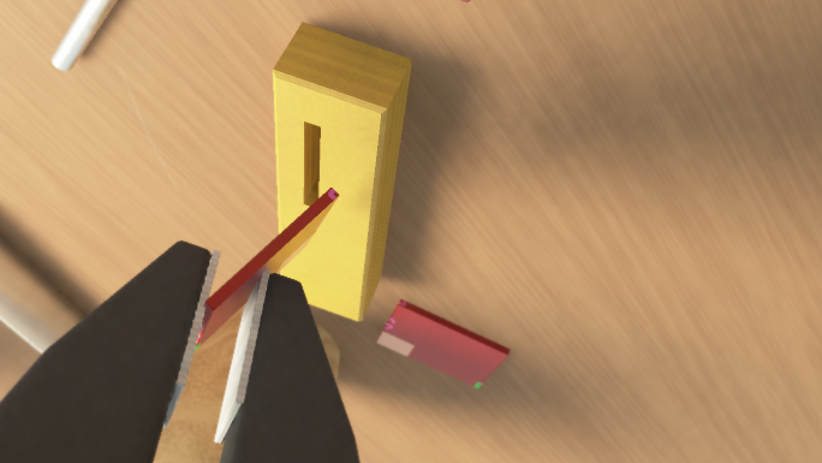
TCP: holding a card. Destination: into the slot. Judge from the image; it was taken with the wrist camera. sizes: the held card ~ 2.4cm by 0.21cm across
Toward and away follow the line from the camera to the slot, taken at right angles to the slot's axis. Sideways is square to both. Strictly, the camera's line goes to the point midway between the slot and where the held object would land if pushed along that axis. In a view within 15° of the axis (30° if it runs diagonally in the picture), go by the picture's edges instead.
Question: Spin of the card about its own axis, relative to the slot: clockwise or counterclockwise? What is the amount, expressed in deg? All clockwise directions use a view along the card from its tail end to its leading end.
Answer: Clockwise, 18 degrees

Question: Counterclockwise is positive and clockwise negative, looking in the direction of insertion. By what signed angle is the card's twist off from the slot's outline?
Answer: -18°

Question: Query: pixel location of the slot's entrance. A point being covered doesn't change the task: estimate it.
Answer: (311, 168)

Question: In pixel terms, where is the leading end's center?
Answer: (318, 218)

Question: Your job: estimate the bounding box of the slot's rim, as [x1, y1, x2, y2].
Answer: [303, 121, 320, 209]

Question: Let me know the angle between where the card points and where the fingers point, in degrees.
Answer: 37 degrees

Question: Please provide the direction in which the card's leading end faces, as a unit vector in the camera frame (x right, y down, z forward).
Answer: [0.58, -0.65, 0.49]

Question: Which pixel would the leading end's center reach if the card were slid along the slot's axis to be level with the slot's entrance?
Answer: (338, 179)

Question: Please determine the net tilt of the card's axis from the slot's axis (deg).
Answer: 18 degrees
